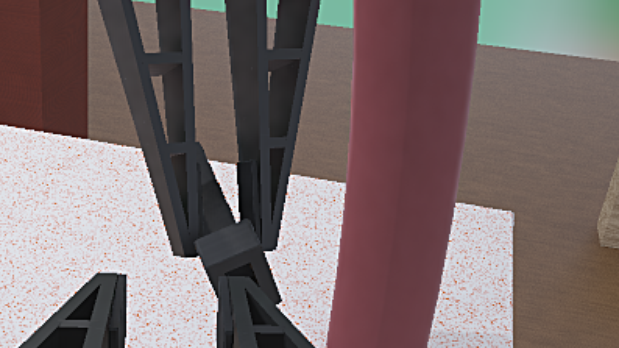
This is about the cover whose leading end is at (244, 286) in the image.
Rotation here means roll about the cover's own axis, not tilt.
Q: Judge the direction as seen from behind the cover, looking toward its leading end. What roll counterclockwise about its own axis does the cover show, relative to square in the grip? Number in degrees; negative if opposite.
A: -25
